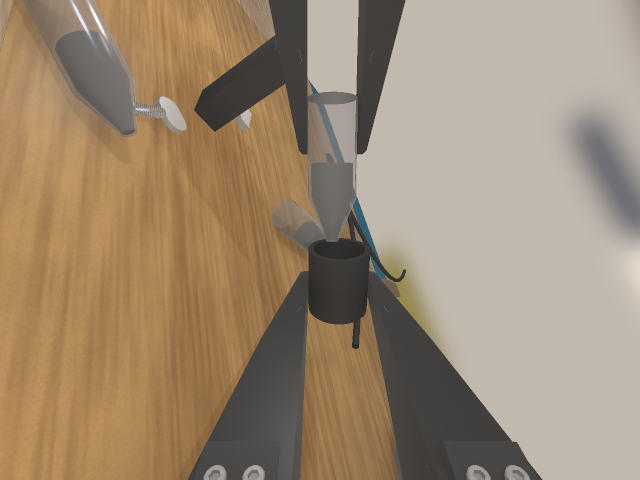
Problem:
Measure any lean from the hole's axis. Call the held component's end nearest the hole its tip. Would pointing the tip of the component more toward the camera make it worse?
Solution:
Yes
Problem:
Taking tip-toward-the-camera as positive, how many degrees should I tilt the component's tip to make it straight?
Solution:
-10 degrees
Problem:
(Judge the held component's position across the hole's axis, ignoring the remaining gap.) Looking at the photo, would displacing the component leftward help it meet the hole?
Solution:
No
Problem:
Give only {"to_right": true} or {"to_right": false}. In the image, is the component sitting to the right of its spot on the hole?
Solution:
{"to_right": false}
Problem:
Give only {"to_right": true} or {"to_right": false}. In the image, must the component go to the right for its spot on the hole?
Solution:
{"to_right": true}
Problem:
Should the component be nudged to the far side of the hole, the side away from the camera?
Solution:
No
